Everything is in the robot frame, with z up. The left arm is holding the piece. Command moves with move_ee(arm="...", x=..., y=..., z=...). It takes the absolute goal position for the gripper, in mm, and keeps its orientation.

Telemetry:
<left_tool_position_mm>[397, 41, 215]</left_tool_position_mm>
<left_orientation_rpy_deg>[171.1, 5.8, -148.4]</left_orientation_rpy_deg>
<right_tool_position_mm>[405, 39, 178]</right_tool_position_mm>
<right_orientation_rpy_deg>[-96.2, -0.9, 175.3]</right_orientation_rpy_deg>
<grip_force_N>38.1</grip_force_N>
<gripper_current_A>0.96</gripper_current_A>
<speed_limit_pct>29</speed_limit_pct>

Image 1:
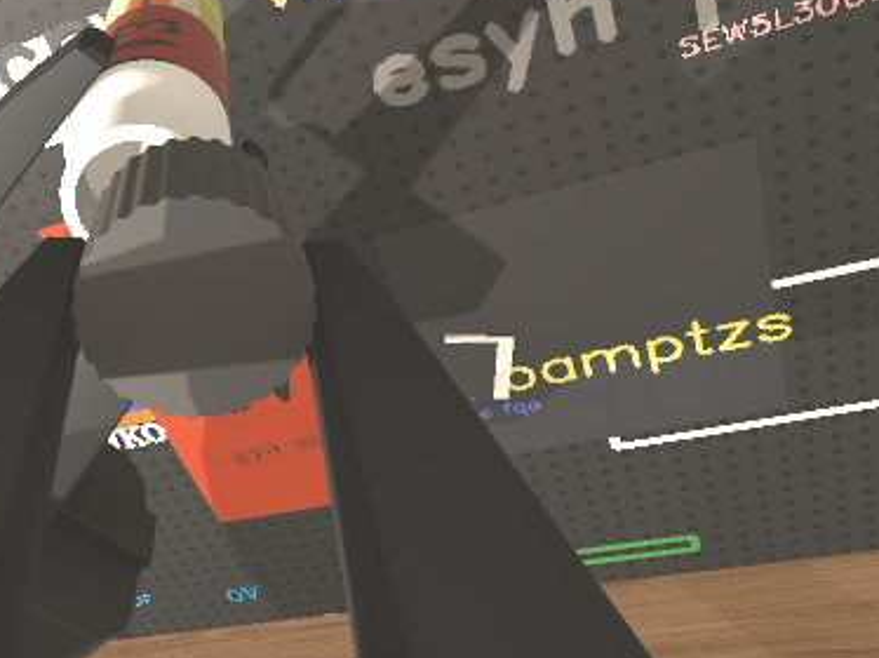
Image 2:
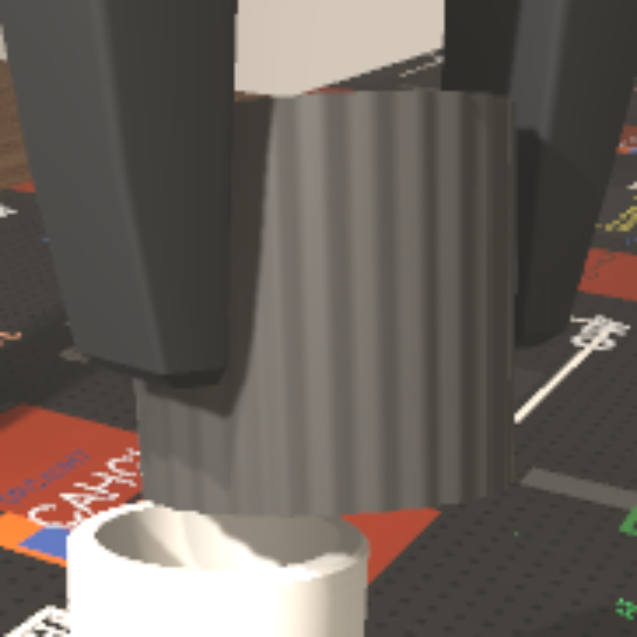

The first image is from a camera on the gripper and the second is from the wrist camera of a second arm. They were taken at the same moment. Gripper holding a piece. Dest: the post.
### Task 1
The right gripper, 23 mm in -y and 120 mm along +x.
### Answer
move_ee(arm="right", x=525, y=16, z=178)
